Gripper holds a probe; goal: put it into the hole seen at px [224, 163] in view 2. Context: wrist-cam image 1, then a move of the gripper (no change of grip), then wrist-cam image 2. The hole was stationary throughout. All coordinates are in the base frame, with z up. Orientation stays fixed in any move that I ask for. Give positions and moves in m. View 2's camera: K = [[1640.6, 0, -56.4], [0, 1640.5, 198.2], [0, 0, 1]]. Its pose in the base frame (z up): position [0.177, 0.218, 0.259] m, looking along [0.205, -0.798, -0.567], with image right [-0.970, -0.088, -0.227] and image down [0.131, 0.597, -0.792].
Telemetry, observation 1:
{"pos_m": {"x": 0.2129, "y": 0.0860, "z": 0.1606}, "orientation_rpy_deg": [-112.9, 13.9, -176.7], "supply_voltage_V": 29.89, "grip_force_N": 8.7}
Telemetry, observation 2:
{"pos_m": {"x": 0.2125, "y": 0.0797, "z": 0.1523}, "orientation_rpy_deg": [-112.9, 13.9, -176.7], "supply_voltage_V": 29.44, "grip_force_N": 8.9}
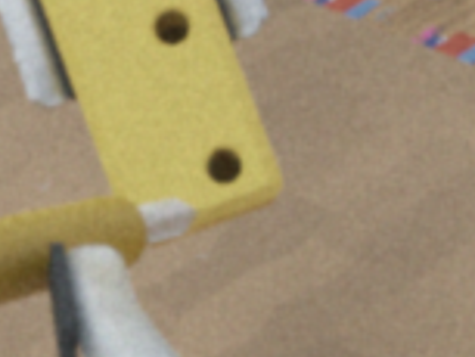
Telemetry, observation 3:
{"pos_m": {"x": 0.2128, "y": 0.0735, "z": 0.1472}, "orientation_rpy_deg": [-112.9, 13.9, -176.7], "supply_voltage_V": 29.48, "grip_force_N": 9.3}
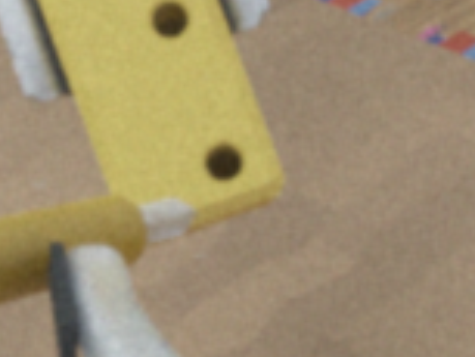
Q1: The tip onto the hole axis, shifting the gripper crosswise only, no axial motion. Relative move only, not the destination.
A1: {"x": -0.0049, "y": -0.0049, "z": 0.0057}

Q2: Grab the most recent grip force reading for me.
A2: 9.3 N
